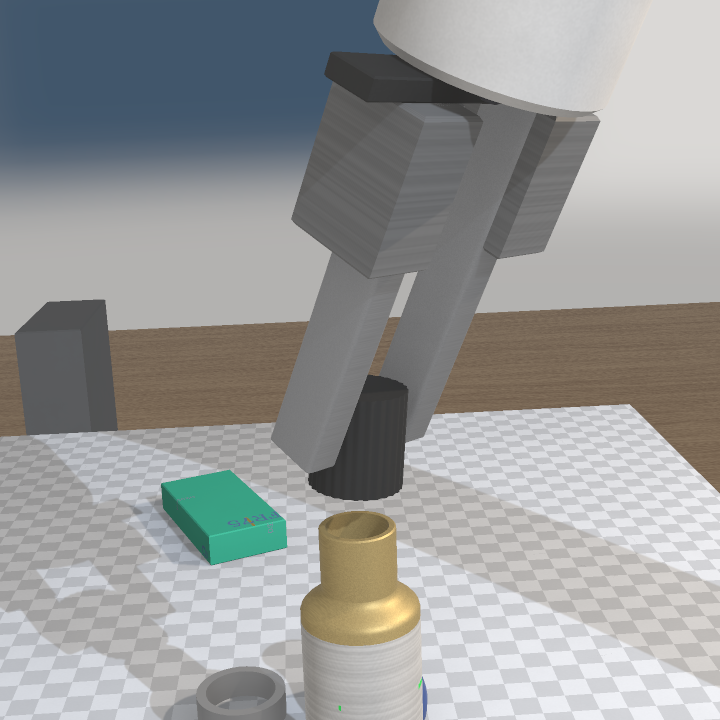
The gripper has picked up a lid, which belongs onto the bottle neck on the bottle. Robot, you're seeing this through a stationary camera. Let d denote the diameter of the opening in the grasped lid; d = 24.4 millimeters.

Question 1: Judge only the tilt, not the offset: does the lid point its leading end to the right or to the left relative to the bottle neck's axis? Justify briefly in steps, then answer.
Leading end at (355, 482)
20 mm back along its center line: (358, 419)
If it were straight, that would be at (353, 419)
The difference has a component of 5.4 px to the right
At about 3.39 px/mm, that's 5.4 / 3.39 = 1.6 mm
Its top leans asin(1.6 / 20) = 5° that way, so its leading end points to the left
=> left
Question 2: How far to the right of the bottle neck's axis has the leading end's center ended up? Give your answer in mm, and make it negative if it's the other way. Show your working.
Leading end at (355, 482), bottle neck at (357, 525)
Gap along the axis ≈ 13.9 mm
Pushed straight on, it lands at (357, 525)
Its miss has a component of 0.0 px to the left
Scale that way ≈ 3.3 px/mm
Offset = 0.0 / 3.3 = 0.0 mm
=> 0.0
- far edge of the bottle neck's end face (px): (356, 510)
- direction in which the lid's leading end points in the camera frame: [-0.05, 0.96, 0.26]
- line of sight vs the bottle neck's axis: 66°
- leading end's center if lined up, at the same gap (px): (355, 482)
